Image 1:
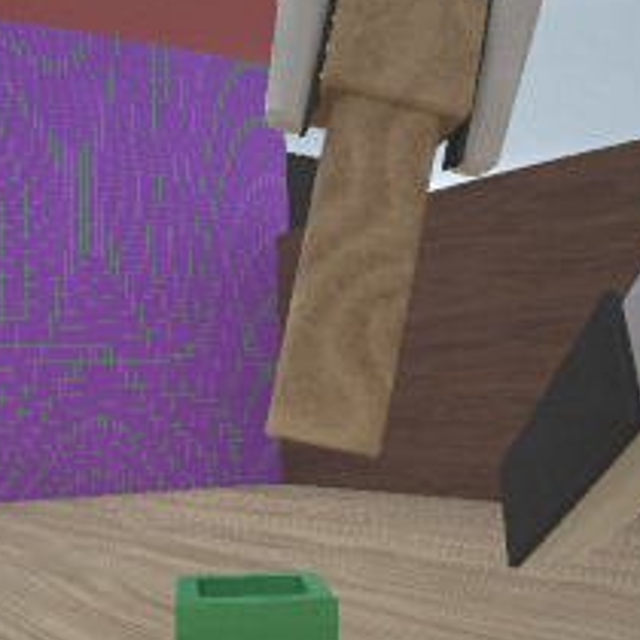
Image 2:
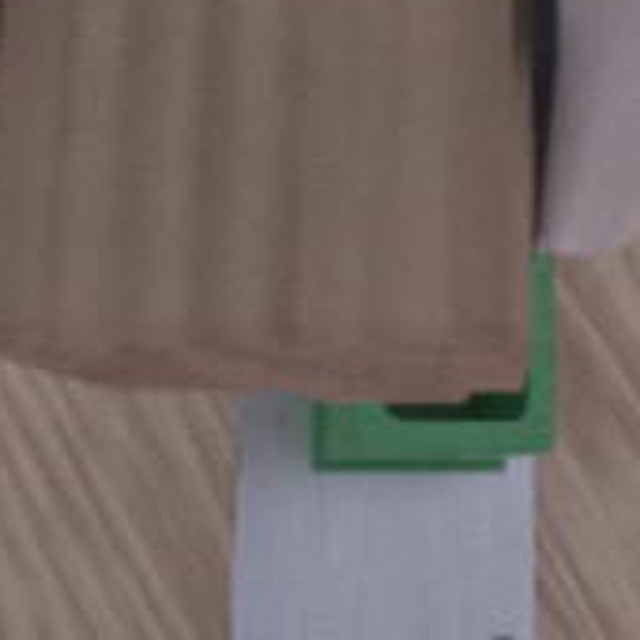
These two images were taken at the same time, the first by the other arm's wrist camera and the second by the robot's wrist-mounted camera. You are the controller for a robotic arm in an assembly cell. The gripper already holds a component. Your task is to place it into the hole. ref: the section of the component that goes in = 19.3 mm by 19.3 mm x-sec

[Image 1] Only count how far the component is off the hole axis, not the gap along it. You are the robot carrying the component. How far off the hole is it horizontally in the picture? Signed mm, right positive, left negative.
+13 mm
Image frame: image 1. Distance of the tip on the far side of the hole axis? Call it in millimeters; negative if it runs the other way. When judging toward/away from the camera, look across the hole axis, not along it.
1
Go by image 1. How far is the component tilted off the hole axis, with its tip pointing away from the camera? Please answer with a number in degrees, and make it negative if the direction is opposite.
-1.1
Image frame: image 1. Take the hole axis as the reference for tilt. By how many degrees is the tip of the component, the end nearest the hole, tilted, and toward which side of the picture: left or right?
12.5° to the left
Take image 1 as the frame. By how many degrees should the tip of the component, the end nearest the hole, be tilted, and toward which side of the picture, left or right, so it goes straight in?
12.5° to the right
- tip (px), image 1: (319, 445)
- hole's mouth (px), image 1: (251, 585)
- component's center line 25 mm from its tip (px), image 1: (345, 312)
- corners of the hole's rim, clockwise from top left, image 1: (197, 578), (299, 575), (312, 594), (197, 597)
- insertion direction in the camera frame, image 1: [0.02, 0.99, 0.11]
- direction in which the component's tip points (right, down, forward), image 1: [-0.20, 0.98, 0.09]
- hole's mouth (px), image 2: (457, 347)
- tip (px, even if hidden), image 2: (391, 320)
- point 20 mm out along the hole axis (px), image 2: (488, 329)
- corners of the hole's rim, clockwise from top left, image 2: (386, 272), (527, 278), (528, 422), (383, 420)
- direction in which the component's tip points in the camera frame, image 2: [0.00, 0.23, 0.97]
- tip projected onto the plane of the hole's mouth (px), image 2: (364, 345)
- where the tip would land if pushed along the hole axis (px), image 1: (320, 583)
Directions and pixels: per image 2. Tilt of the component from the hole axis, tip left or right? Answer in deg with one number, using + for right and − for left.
12.5
